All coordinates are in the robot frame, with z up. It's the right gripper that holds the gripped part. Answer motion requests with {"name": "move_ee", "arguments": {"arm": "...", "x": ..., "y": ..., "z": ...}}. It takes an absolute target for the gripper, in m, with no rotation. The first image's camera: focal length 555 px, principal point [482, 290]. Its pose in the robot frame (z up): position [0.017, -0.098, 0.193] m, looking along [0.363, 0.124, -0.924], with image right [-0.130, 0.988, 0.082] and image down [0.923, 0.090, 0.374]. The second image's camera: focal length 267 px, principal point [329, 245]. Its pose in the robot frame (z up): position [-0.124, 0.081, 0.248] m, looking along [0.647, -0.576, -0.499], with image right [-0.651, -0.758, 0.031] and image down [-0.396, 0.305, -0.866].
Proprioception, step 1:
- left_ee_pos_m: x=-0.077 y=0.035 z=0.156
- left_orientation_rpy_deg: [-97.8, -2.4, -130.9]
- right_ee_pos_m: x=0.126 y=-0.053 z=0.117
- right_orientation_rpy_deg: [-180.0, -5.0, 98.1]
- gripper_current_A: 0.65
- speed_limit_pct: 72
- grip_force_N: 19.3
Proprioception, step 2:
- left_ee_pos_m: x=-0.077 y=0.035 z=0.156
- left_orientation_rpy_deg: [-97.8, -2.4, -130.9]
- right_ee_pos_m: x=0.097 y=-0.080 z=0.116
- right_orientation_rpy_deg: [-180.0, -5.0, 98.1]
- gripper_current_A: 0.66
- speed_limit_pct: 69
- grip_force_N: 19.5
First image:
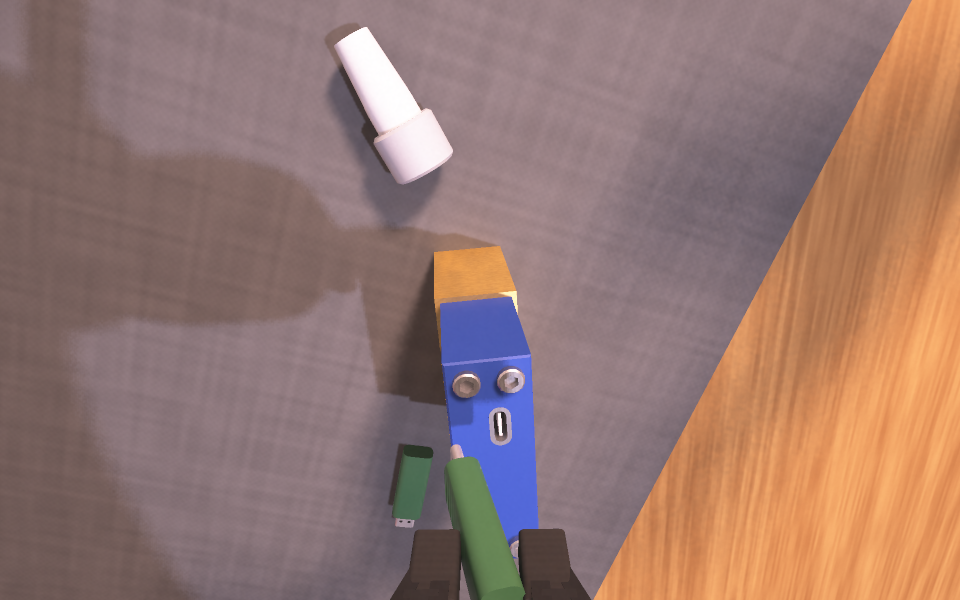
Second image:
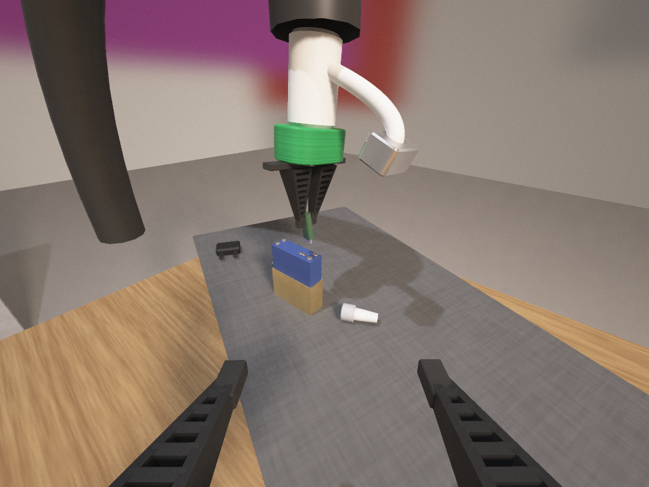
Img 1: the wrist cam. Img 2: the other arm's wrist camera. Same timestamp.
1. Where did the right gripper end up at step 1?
x=0.126 y=-0.053 z=0.117

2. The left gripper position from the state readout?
x=-0.077 y=0.035 z=0.156
